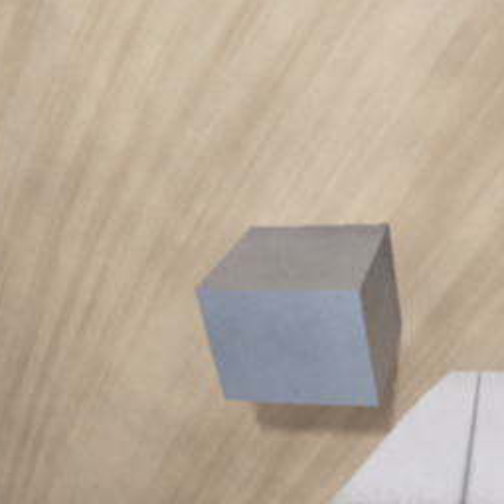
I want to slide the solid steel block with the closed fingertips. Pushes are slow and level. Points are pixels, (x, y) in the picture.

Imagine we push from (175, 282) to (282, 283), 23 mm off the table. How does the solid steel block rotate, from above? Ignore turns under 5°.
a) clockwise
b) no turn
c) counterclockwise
a
